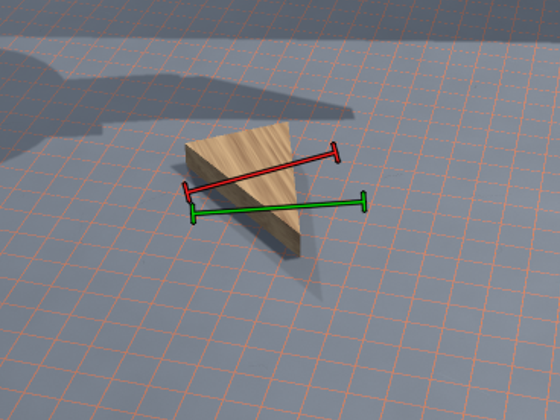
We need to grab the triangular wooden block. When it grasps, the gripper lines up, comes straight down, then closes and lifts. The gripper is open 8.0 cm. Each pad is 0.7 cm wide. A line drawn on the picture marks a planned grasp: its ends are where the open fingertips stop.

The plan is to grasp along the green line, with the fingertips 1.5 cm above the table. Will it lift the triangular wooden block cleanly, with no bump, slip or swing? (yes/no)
no
